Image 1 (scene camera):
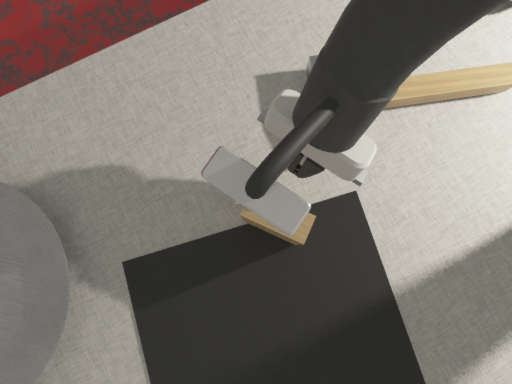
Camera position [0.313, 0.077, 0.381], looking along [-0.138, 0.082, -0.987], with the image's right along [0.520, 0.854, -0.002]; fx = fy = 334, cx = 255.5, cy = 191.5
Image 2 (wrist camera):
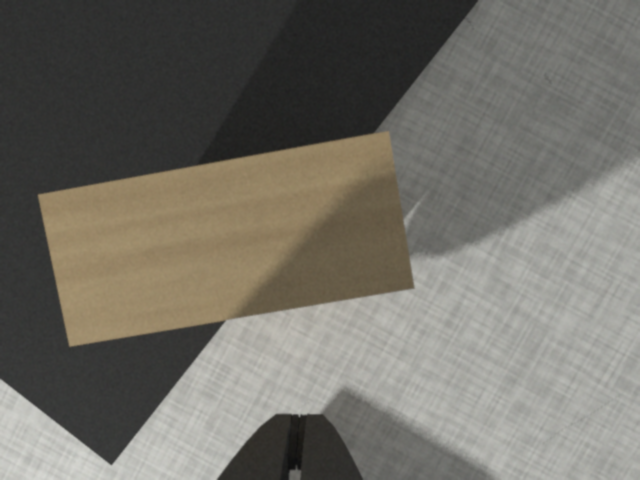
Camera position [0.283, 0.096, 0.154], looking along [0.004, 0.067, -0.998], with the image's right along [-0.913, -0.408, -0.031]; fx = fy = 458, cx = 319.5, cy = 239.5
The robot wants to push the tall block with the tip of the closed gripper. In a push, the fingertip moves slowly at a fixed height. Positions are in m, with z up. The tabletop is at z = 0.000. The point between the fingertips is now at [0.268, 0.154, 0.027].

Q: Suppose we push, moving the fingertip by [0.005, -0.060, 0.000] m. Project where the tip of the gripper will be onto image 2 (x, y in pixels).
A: [370, 218]

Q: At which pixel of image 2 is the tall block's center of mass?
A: [257, 232]

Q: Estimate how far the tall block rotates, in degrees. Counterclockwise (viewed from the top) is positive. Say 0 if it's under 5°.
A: 24

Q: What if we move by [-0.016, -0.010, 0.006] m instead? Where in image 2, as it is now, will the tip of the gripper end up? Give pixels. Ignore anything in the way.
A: [364, 421]

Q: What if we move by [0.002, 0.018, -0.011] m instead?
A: [273, 450]

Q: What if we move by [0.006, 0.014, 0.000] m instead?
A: [260, 452]

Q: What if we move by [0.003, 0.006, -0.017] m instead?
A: [287, 408]
